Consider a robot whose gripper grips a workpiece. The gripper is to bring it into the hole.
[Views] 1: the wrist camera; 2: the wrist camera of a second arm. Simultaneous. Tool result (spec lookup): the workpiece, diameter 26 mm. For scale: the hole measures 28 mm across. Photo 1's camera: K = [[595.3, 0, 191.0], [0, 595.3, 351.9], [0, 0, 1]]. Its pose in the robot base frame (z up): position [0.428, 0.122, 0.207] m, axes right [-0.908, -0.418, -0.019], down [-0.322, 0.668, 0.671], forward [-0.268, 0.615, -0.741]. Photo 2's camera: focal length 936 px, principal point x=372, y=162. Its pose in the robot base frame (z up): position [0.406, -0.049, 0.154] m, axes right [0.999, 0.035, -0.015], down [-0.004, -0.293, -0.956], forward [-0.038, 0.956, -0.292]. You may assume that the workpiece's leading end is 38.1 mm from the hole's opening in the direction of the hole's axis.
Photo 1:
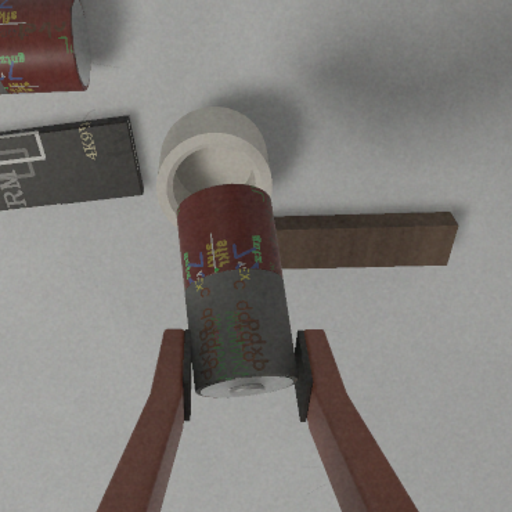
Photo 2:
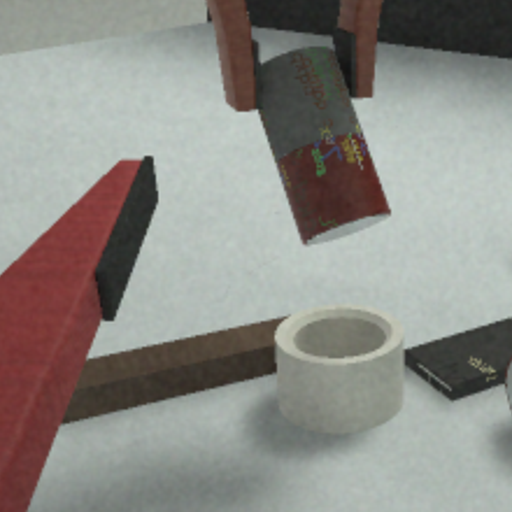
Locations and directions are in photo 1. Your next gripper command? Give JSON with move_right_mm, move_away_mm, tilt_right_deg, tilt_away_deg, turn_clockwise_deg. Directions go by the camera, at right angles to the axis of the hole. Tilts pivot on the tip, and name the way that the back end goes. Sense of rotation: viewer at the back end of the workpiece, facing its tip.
{"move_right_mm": -2.7, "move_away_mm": 13.7, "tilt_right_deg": -5, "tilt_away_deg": -33, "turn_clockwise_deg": 0}
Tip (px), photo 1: x=223, y=208
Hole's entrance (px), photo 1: x=214, y=189
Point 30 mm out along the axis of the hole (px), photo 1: x=215, y=237
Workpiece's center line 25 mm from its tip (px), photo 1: x=234, y=294
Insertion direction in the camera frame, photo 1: [0.02, -0.67, 0.74]
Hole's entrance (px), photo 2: x=339, y=332
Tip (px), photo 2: x=347, y=229
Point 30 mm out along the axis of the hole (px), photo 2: x=336, y=239
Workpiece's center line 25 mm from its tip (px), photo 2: x=318, y=146
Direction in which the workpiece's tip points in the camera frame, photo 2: [0.33, 0.93, -0.19]
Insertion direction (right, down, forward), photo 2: [0.02, 0.96, 0.29]
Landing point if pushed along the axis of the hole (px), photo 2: x=350, y=353
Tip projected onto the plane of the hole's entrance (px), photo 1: x=221, y=149
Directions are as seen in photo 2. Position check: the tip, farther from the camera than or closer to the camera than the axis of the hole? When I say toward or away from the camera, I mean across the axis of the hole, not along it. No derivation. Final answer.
Closer
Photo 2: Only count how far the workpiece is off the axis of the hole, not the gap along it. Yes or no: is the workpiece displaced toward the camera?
Yes
